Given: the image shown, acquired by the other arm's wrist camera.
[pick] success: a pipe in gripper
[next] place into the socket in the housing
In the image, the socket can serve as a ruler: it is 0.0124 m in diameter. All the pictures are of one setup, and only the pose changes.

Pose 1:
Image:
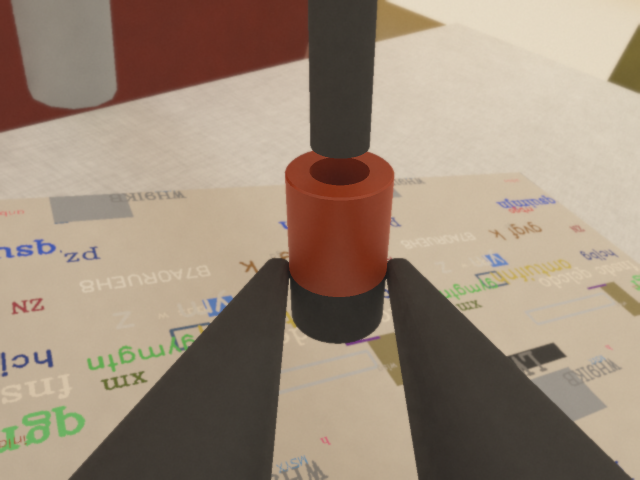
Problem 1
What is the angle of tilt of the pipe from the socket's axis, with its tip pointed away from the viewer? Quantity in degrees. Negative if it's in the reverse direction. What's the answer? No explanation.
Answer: 0
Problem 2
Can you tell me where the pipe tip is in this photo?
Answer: [340, 145]
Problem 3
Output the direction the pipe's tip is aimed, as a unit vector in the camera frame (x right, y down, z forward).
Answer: [0.00, 0.82, 0.58]

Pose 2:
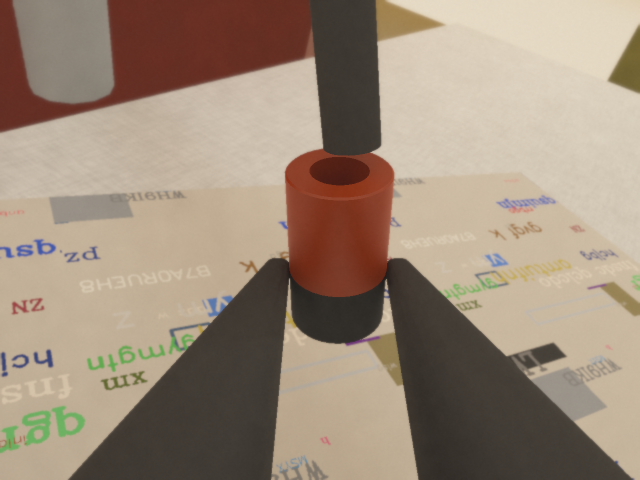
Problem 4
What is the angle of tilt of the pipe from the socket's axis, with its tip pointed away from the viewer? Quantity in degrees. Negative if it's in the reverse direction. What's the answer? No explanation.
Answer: -7
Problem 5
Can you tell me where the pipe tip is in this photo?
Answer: [352, 145]
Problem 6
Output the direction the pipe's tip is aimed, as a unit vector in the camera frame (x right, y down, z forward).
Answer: [0.09, 0.88, 0.47]

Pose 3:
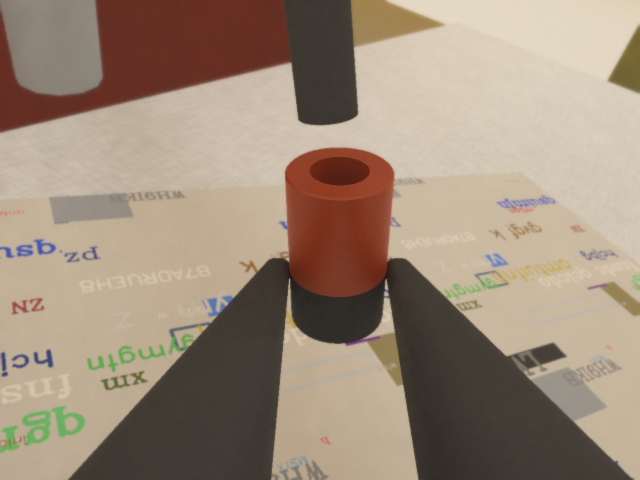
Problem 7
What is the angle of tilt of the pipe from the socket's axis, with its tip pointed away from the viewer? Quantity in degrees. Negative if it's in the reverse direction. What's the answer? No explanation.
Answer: -5
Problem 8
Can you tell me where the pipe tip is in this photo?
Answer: [328, 115]
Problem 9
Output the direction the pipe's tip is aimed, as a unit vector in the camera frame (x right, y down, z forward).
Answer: [0.10, 0.86, 0.50]

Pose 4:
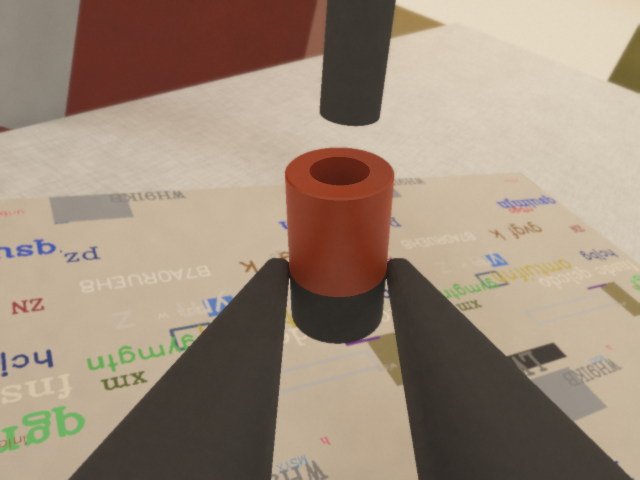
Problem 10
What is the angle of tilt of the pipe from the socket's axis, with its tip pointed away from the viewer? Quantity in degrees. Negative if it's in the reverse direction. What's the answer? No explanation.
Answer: 0
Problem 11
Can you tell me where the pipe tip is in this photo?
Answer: [349, 113]
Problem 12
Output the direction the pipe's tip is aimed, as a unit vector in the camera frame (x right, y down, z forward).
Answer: [-0.07, 0.81, 0.58]
